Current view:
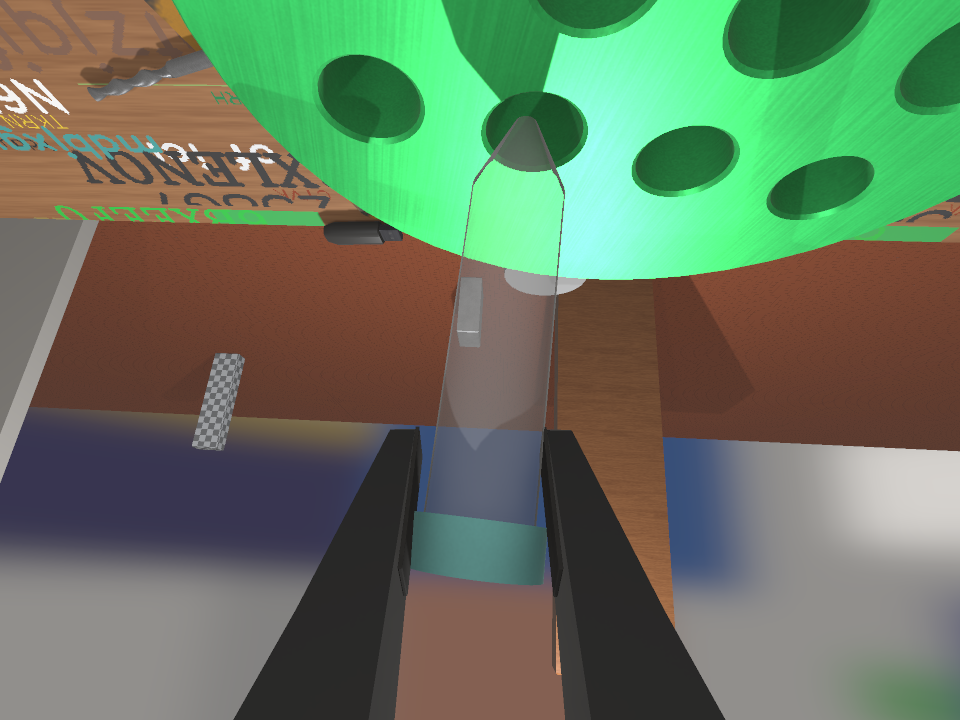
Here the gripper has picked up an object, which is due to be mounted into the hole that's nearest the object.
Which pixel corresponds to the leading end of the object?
(526, 124)

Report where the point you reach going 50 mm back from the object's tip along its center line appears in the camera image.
(509, 270)

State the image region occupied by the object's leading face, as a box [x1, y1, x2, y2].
[515, 115, 537, 132]

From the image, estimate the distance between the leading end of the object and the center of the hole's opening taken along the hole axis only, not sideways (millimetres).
1.7 mm

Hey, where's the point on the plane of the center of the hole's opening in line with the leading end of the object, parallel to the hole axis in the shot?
(526, 119)

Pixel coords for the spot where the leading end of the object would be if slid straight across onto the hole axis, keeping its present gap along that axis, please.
(533, 139)

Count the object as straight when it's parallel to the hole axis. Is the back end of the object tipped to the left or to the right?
left

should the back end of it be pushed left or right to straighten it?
right

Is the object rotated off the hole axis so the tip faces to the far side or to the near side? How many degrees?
near side, 3°

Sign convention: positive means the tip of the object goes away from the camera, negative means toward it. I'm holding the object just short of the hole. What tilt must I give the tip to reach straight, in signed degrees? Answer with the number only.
3

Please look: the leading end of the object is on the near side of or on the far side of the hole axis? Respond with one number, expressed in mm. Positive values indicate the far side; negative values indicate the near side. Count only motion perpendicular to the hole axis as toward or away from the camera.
-6.4
